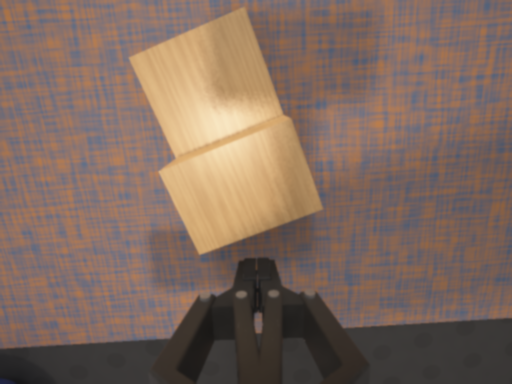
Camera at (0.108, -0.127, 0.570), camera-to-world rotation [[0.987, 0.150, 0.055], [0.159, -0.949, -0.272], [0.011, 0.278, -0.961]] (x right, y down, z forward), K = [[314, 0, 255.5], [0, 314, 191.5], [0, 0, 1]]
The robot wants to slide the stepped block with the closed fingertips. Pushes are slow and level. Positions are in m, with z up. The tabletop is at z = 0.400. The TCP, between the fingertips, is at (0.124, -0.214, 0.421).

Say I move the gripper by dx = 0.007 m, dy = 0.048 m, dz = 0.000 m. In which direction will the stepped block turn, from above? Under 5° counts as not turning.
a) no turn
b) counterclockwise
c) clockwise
b
